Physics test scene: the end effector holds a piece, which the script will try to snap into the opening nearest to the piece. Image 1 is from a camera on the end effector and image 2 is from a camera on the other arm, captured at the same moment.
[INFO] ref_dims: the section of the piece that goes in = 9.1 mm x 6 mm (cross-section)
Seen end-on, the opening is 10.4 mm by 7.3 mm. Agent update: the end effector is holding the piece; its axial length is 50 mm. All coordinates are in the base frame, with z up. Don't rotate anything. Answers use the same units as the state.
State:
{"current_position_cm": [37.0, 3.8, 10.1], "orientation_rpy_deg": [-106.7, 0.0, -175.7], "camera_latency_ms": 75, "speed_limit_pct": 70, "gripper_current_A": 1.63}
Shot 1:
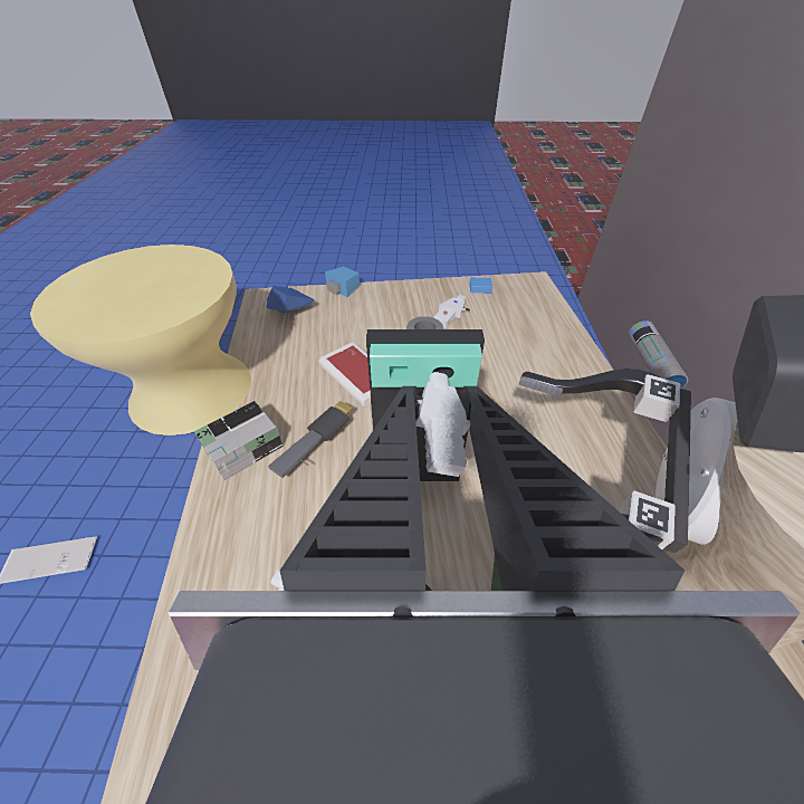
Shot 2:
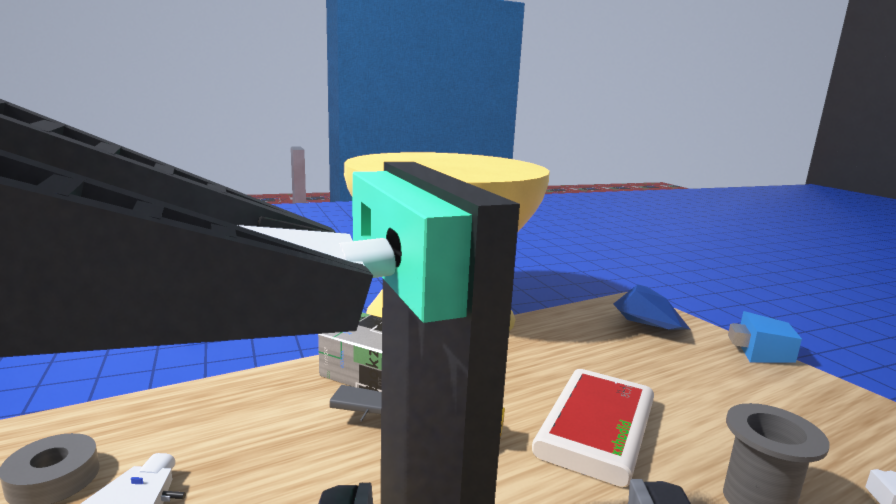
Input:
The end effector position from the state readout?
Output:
[37.0, 3.8, 10.1]

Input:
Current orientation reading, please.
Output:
[-106.7, 0.0, -175.7]

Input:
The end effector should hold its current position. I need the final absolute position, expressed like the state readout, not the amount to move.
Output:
[37.0, 3.8, 10.1]
